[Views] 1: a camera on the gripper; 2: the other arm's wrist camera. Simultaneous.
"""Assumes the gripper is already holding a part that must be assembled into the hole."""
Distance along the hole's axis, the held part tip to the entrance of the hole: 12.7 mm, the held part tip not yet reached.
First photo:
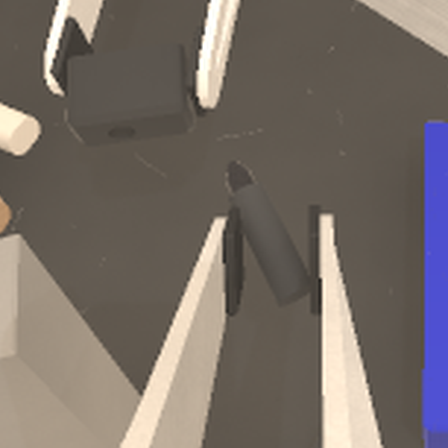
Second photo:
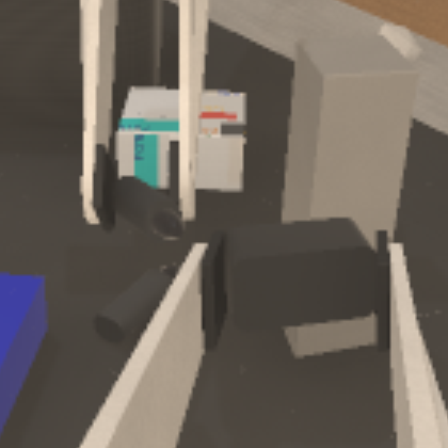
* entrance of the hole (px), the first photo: (122, 132)
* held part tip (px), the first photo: (231, 163)
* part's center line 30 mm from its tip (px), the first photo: (291, 285)
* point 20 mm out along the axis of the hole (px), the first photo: (124, 214)
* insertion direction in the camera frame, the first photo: [-0.14, -0.87, 0.48]
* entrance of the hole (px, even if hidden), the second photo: (302, 253)
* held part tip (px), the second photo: (177, 231)
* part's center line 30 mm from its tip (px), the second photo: (130, 198)
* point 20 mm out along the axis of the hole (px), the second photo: (285, 220)
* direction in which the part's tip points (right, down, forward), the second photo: [0.55, 0.14, -0.82]
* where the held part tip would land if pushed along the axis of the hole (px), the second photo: (180, 254)
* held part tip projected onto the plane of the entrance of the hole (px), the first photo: (226, 113)
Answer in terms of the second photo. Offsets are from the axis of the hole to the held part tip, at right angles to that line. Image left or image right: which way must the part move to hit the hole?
Image right
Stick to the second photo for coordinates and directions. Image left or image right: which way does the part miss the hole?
Image left
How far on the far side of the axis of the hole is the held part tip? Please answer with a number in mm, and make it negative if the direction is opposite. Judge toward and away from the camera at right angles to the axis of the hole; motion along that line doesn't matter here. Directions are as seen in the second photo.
-8.9
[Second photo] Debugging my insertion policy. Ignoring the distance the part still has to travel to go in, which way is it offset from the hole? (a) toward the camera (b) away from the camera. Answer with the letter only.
a
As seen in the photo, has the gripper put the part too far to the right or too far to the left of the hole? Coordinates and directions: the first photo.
It has put it too far to the right.
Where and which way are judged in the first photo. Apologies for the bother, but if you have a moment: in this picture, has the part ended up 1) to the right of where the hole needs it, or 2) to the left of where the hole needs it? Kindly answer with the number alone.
1
